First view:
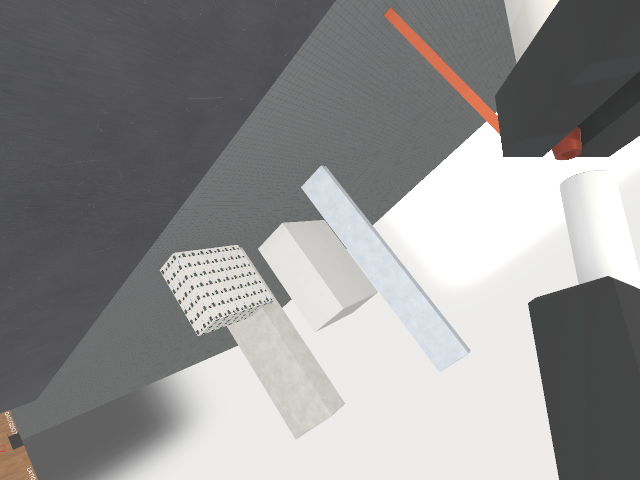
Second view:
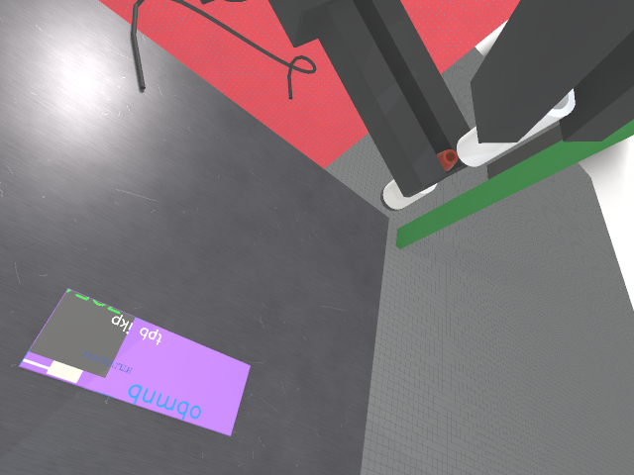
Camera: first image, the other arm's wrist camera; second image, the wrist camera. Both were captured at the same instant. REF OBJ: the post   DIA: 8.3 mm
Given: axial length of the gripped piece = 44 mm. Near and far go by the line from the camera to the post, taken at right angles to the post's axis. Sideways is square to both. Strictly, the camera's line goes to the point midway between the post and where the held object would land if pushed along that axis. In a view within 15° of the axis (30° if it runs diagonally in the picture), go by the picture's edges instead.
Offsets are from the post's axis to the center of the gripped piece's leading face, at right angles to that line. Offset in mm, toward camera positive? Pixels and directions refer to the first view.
-4.8 mm

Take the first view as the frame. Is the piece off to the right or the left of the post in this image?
The right
